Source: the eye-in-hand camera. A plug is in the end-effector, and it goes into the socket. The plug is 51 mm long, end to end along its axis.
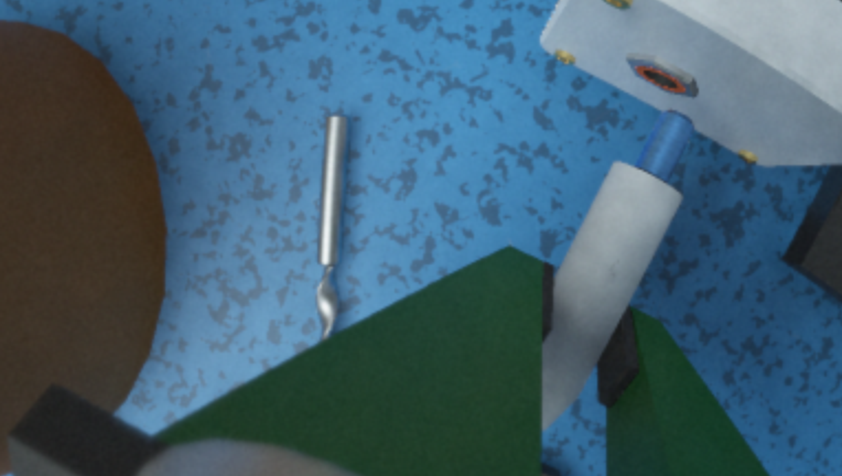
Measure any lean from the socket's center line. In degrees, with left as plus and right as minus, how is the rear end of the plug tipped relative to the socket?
+1.6°
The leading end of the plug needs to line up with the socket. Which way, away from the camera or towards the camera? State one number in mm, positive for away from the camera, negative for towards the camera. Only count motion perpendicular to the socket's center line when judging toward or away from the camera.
3
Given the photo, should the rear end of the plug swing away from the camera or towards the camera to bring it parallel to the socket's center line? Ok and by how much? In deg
Away, 0.5°
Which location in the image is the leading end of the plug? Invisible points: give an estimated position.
[680, 115]
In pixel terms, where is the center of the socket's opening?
[660, 79]
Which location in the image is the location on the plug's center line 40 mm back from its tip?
[558, 353]
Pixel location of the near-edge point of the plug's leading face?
[682, 113]
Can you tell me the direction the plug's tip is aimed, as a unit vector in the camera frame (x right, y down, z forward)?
[0.45, -0.88, -0.16]
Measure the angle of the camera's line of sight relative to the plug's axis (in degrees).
75.7°
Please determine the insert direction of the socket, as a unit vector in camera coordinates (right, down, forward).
[0.42, -0.89, -0.16]
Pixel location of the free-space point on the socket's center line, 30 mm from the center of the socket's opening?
[578, 253]
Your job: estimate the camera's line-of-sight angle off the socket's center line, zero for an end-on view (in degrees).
74.1°
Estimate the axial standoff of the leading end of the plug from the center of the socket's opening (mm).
5 mm
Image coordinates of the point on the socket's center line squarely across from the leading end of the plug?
[648, 105]
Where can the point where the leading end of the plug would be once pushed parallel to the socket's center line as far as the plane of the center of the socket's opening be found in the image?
[692, 89]
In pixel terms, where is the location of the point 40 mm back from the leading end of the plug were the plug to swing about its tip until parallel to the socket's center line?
[565, 356]
